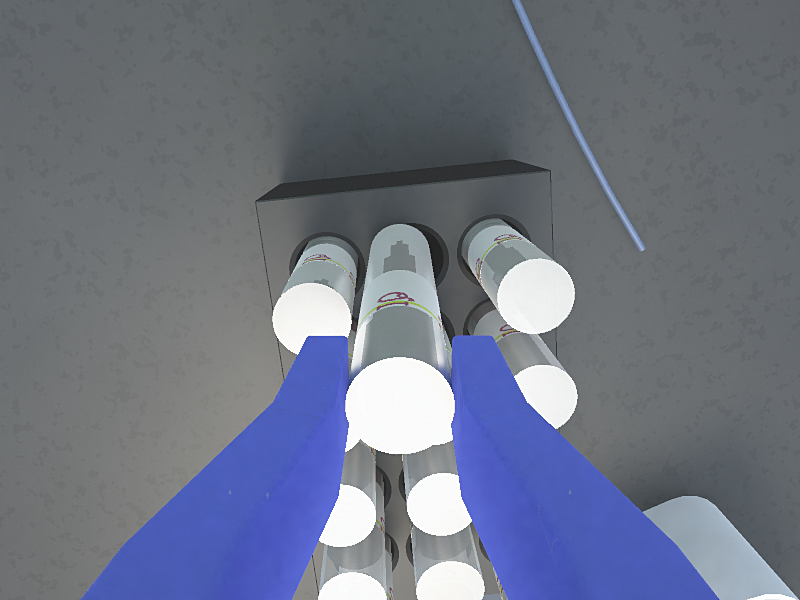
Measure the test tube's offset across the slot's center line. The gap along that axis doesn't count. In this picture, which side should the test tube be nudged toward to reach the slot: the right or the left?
It should be nudged toward the right.

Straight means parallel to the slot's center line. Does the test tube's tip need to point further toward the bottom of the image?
Yes

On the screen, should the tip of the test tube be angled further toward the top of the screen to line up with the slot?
No

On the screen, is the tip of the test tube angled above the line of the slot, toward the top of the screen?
Yes

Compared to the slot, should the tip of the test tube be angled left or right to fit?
Left.

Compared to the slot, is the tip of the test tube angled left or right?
Right.

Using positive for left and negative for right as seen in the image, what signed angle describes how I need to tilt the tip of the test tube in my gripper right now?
2°

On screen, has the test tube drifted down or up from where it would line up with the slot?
Up

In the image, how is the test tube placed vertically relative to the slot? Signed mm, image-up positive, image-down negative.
+3.9 mm
